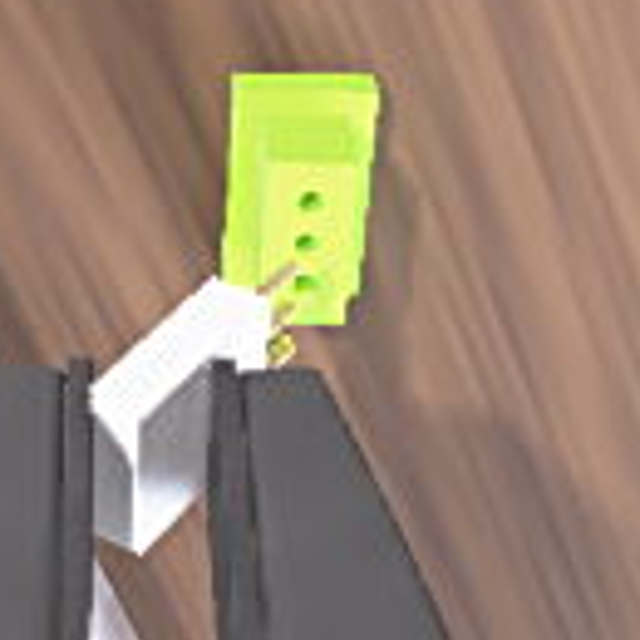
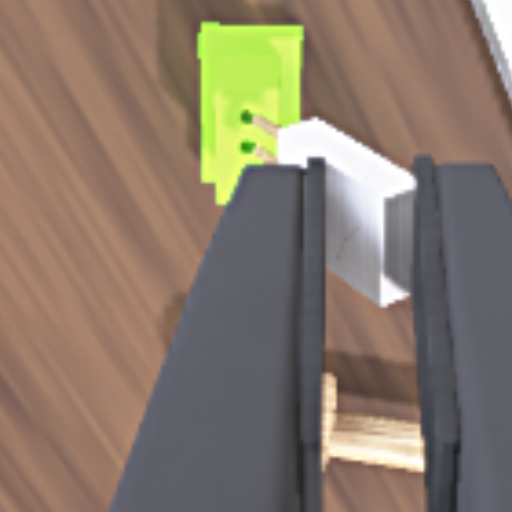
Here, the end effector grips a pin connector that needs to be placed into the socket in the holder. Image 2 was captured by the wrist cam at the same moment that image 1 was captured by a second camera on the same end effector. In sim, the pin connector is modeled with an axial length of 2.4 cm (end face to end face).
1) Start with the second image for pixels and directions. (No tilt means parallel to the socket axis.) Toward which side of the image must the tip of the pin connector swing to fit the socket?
Right

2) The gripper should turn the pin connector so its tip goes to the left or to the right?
So the tip goes to the right.

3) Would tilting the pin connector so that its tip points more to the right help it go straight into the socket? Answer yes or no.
yes

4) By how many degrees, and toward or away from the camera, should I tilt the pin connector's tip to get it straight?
8 degrees, toward the camera.

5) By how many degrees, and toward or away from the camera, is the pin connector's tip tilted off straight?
8 degrees, away from the camera.

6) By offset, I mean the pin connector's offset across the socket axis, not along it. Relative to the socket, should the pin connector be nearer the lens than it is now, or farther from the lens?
Farther

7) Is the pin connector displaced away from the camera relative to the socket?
No

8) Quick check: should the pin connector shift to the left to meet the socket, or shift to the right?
It should shift to the left.

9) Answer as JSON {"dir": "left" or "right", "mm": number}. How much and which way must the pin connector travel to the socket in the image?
{"dir": "left", "mm": 1.2}

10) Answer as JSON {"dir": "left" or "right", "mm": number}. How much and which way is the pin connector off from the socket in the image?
{"dir": "right", "mm": 1.2}
